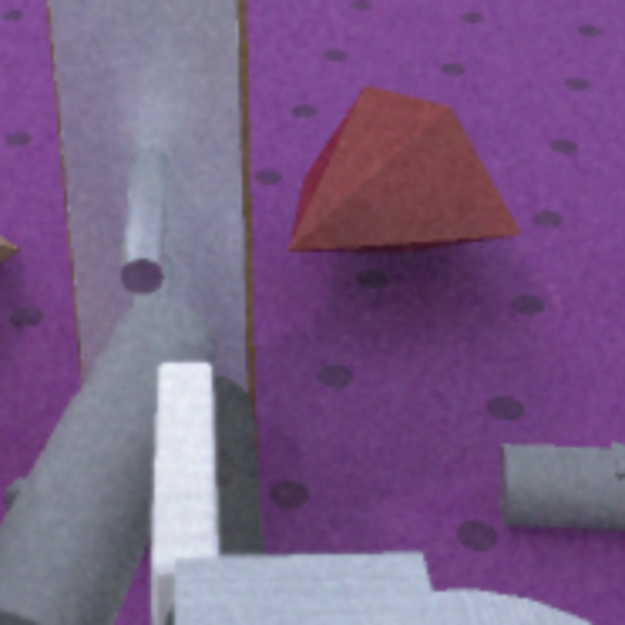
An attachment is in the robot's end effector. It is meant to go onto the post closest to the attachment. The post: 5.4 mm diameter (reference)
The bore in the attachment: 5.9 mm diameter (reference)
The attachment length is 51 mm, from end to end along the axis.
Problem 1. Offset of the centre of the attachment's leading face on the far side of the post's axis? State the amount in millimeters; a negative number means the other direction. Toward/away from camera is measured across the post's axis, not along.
-1.1
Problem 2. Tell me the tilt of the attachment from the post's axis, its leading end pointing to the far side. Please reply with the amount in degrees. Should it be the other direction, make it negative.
5
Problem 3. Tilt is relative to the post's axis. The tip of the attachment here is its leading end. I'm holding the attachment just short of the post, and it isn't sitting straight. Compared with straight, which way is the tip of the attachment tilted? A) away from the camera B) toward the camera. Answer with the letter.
A
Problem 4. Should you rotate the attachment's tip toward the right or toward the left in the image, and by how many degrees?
Toward the left, 14°
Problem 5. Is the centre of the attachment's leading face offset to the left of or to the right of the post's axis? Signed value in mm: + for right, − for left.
3.4
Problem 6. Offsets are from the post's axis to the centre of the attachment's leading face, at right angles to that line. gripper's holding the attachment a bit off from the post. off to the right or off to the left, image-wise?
to the right
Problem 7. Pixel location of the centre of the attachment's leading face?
(166, 347)
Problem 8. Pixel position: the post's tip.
(142, 276)
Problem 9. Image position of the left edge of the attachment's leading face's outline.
(115, 337)
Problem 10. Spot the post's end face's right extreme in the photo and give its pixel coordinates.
(163, 277)
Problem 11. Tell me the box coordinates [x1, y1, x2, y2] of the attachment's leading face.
[115, 299, 219, 393]
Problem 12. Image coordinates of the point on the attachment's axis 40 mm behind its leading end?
(50, 586)
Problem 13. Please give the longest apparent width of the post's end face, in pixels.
43 px
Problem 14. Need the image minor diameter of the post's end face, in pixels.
35 px
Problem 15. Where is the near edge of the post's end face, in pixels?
(143, 258)
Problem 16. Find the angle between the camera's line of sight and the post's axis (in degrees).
36°
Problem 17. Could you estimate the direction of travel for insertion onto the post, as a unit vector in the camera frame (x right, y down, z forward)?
[0.00, -0.45, 0.89]
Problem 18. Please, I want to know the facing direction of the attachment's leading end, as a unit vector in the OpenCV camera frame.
[0.23, -0.35, 0.91]
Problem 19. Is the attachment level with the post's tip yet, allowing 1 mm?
no
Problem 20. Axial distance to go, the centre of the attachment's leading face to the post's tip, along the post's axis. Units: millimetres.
14.8 mm
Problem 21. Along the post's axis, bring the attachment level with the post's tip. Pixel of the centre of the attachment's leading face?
(170, 271)
